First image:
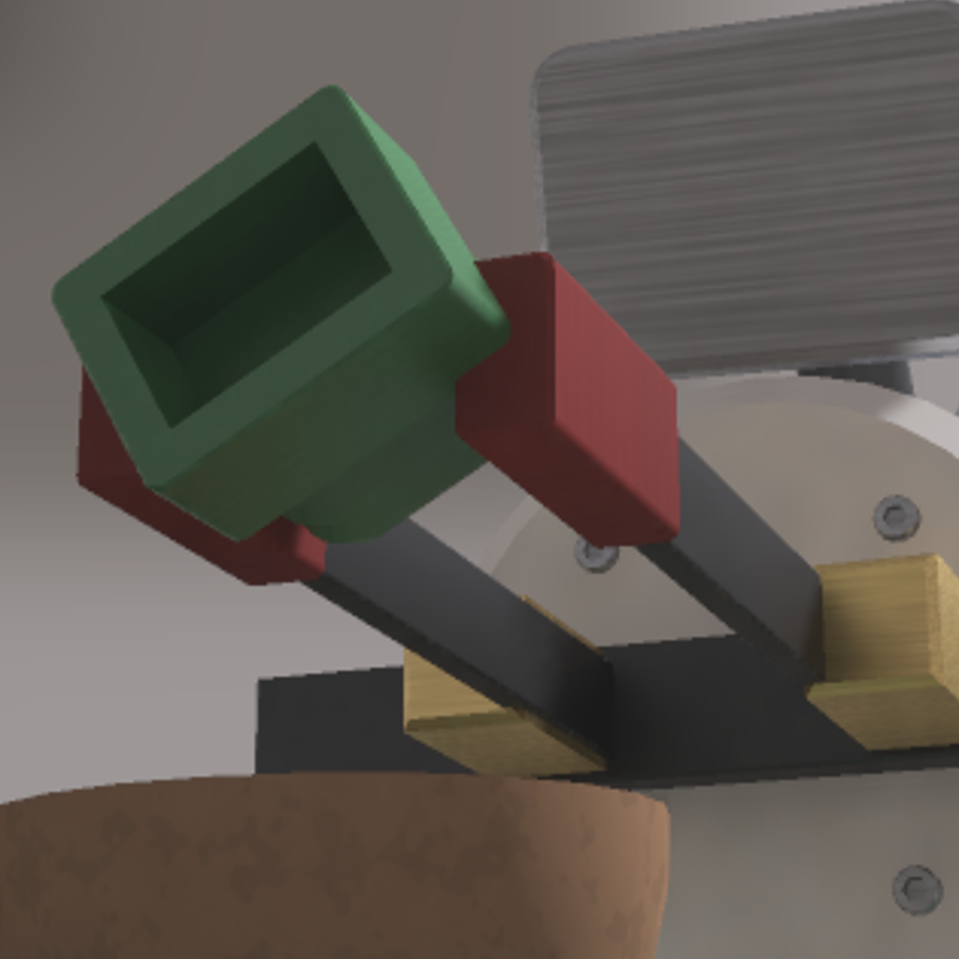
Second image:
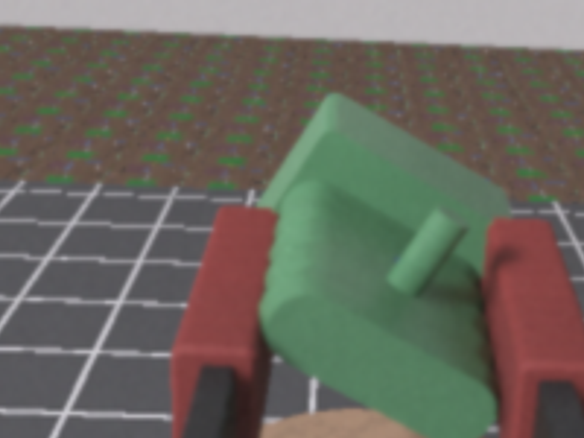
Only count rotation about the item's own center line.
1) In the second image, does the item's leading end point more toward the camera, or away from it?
away
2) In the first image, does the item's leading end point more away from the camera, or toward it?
toward
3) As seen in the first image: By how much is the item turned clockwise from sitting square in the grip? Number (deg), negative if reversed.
-29
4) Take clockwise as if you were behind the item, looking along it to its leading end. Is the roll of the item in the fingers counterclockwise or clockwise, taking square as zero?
clockwise
